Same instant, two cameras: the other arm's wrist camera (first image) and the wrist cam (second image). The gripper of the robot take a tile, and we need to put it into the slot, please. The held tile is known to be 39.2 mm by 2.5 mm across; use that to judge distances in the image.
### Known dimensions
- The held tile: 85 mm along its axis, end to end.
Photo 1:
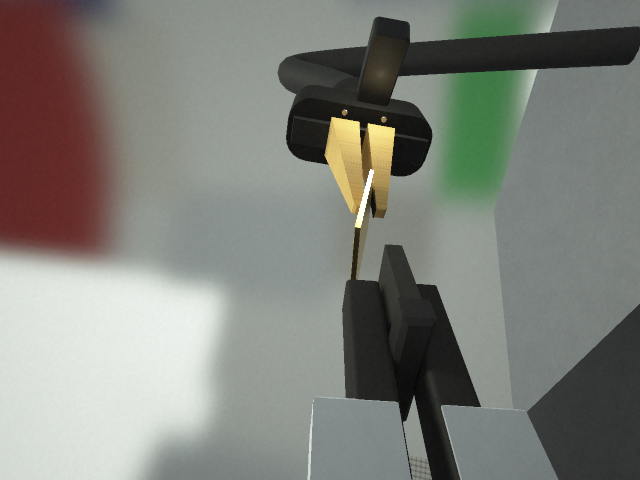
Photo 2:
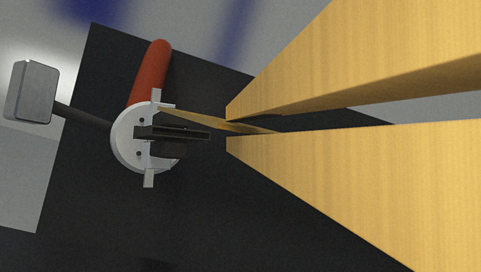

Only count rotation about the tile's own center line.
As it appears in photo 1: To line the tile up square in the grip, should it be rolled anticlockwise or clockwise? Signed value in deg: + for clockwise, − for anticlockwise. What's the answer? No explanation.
8
